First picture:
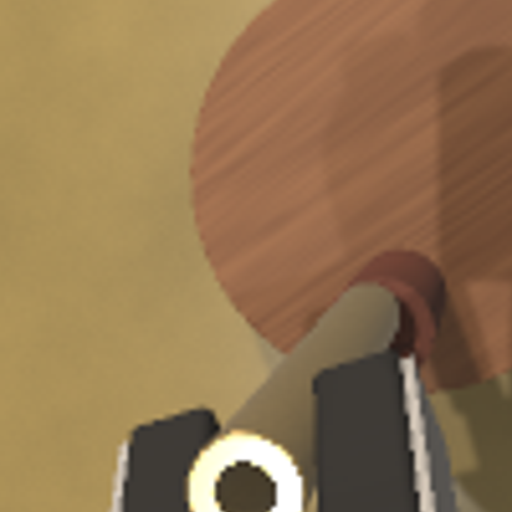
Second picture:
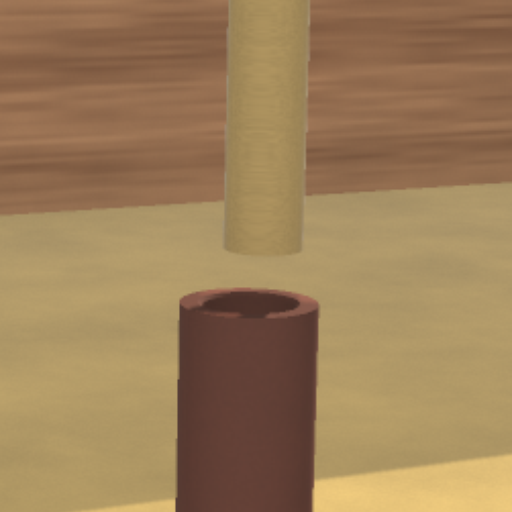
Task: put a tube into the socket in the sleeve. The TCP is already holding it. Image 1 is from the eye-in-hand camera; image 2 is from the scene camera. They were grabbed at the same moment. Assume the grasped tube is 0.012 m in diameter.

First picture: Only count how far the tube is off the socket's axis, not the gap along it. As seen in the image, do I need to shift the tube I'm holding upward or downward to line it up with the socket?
downward
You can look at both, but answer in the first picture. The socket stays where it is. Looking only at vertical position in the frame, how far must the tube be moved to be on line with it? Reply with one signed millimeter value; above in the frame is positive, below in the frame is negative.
-4.1 mm
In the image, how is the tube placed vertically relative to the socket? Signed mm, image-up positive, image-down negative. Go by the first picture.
+4.1 mm
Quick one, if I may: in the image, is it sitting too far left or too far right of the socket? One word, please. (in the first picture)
left
